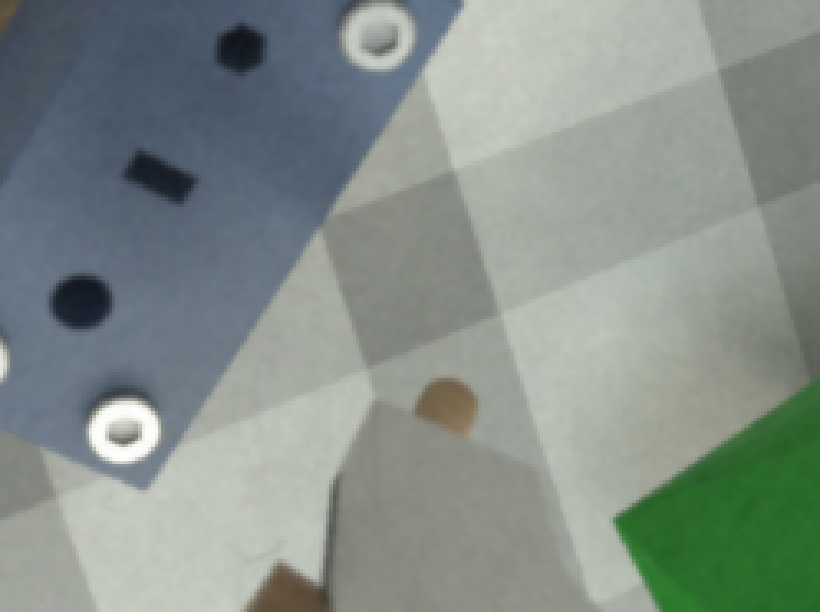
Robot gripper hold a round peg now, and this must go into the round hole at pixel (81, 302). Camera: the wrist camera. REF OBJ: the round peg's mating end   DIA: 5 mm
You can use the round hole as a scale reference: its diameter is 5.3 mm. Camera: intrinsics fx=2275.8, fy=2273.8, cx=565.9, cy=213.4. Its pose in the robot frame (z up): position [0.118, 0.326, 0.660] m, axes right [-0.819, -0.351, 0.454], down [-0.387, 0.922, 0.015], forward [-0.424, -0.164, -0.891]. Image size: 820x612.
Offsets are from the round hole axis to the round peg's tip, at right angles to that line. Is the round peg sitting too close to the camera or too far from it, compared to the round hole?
Too far
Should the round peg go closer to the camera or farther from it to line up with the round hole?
Closer
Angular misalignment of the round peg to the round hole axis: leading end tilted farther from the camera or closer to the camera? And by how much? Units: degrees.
Unclear from this view: somewhere between 14° closer and 15° farther. I'd look again from closer, or from another side.
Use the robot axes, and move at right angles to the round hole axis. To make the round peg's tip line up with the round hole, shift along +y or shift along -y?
+y
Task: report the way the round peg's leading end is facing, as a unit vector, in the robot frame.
[-0.36, -0.53, -0.77]
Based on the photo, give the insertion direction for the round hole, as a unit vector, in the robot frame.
[-0.02, -0.43, -0.90]
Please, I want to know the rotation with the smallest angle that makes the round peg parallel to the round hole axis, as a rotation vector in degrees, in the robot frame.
[9, -18, 8]
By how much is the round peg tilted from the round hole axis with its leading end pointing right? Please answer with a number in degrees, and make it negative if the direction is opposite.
+21
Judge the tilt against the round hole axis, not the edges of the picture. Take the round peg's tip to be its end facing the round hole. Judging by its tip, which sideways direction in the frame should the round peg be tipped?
Left
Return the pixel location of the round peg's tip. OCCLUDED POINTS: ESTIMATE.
[449, 402]
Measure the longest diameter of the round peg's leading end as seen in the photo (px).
59 px
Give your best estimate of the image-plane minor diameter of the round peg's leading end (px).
52 px
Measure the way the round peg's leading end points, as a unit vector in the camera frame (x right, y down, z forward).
[0.13, -0.36, 0.92]
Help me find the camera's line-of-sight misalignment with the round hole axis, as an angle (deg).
26°
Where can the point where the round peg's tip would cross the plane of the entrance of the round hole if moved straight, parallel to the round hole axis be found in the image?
[428, 351]
